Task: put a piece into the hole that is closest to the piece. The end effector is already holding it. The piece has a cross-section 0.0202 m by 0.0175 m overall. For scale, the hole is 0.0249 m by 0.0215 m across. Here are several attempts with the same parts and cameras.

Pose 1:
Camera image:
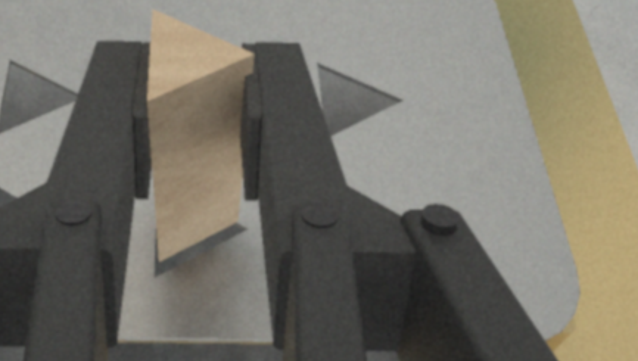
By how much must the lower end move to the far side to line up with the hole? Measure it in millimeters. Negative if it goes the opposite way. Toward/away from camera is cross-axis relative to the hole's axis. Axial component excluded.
0.8
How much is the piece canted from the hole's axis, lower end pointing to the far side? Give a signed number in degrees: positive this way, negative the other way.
0.0
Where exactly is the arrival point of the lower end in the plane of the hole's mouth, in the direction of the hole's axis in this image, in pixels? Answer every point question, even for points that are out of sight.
(186, 231)

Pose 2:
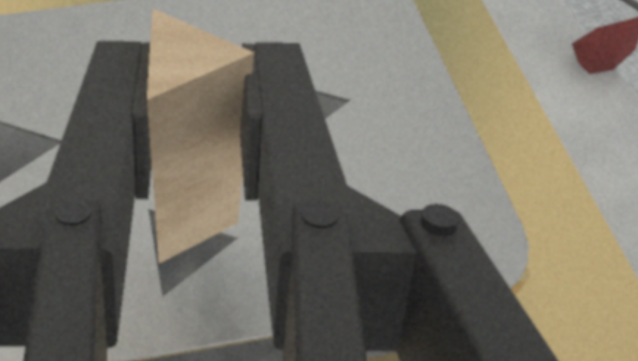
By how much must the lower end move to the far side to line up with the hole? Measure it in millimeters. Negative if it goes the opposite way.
6.1
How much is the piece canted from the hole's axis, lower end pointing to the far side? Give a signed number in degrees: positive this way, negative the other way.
0.0
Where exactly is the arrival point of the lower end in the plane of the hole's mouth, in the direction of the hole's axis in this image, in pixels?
(186, 269)

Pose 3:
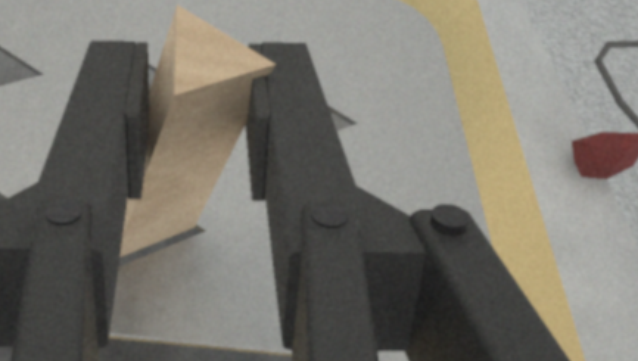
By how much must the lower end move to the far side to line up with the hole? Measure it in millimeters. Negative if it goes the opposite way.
-0.4
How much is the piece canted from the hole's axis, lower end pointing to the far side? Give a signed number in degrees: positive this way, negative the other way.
-0.1
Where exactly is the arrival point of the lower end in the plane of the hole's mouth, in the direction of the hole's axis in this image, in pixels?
(143, 221)

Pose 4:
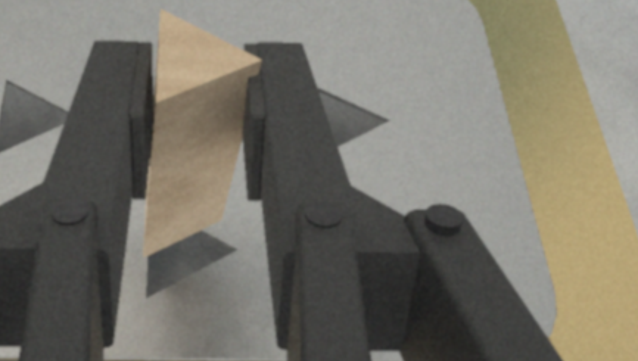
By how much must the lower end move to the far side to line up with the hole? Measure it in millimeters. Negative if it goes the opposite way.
-1.4
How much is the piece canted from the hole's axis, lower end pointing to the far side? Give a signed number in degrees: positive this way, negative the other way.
-0.2
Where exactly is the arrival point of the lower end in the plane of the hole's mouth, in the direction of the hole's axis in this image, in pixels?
(171, 244)

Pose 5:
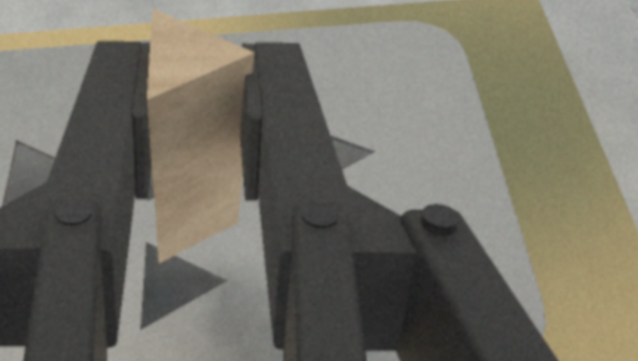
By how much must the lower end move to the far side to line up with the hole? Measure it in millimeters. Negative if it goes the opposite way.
1.9
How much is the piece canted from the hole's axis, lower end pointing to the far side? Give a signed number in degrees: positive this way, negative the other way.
6.3
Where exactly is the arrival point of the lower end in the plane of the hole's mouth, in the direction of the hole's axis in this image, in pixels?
(199, 282)

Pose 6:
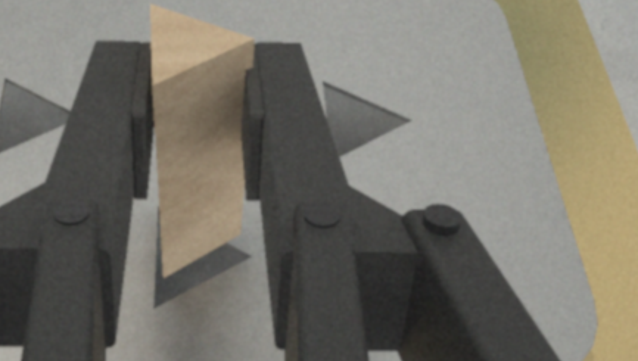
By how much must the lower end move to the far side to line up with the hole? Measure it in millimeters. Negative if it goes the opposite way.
-2.8
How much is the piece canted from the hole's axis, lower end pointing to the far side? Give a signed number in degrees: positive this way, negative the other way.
-6.2
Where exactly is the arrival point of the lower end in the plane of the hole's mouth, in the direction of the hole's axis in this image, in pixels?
(188, 244)
